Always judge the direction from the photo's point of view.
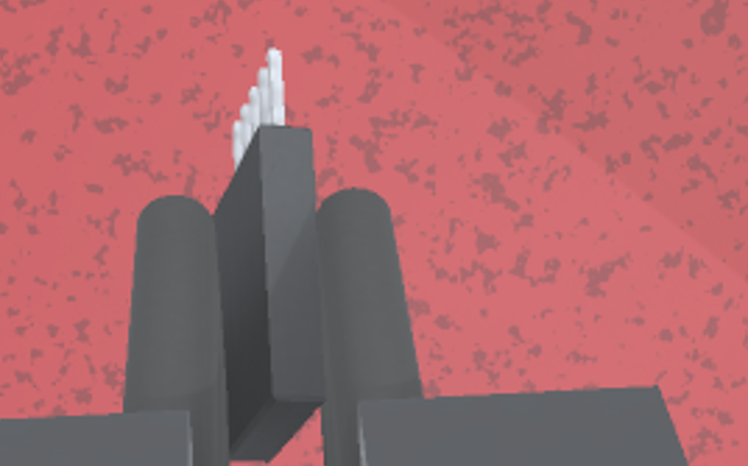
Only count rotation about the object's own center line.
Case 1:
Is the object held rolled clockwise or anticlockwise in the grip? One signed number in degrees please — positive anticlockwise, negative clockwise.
-15
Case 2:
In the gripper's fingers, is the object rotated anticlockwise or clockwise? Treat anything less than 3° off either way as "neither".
clockwise
